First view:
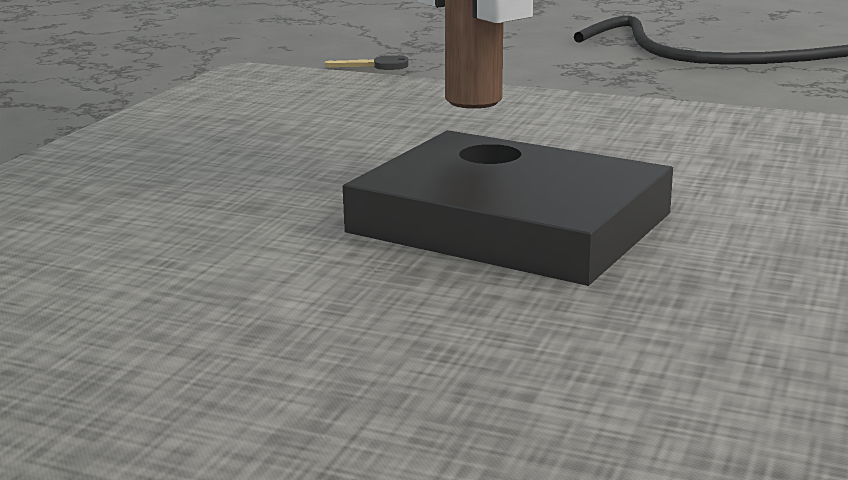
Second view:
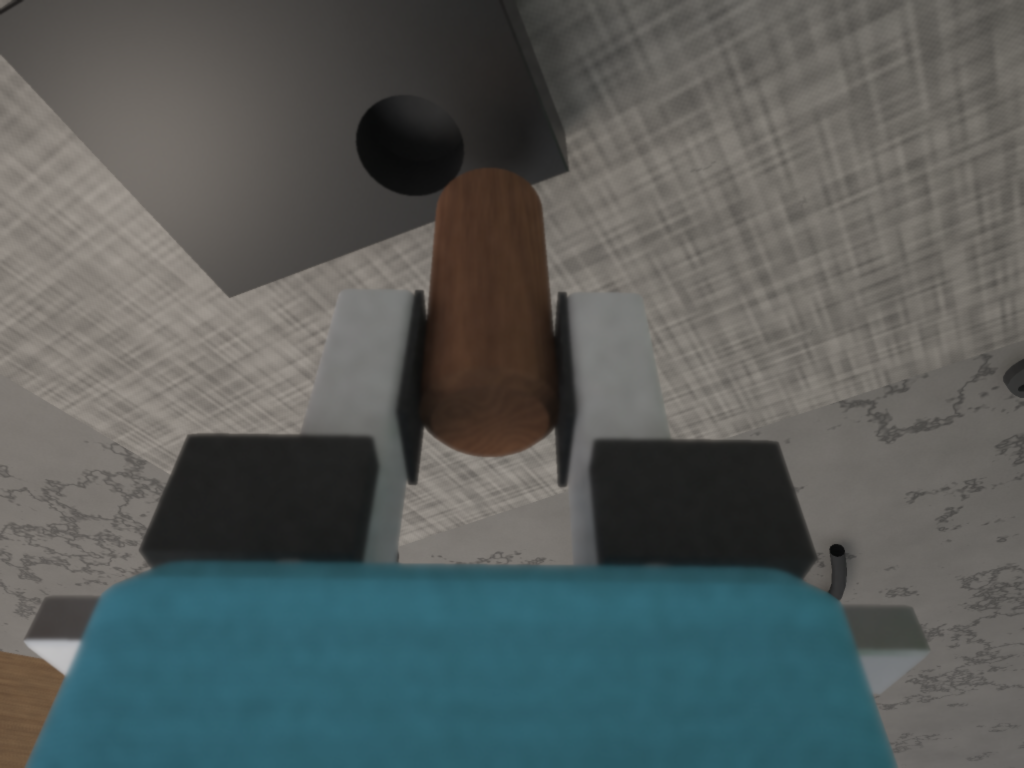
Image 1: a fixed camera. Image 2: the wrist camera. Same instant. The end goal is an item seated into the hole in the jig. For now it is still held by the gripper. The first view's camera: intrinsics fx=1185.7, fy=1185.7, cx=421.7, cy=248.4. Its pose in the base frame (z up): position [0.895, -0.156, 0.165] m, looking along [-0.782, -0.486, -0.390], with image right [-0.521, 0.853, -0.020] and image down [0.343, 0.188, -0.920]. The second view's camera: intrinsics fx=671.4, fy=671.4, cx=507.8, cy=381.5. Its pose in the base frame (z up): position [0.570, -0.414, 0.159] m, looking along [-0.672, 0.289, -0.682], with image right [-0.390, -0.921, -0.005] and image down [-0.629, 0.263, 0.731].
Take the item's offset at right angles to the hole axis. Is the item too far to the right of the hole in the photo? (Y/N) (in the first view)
N

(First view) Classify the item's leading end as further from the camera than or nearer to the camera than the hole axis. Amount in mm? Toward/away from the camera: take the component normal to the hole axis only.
Further, 17.8 mm

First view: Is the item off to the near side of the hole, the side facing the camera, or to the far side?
far

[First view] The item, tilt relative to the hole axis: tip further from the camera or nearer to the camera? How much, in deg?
Nearer, 2 degrees

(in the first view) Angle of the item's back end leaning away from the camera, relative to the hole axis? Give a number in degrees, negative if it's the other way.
2
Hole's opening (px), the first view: [490, 153]
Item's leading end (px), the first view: [473, 102]
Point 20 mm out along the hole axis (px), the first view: [490, 103]
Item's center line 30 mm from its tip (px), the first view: [474, 27]
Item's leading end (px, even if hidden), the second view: [489, 210]
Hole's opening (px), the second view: [410, 148]
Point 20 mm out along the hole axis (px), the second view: [400, 197]
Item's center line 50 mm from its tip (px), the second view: [490, 386]
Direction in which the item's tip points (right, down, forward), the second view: [-0.02, -0.75, 0.66]
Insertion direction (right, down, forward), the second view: [0.01, -0.73, 0.68]
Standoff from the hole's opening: 15.4 mm
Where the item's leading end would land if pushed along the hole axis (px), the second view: [491, 172]
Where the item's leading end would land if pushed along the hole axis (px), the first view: [473, 139]

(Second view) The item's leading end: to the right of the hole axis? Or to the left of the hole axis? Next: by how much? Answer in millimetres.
Right, 18.7 mm

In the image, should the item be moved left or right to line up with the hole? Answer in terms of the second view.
Left
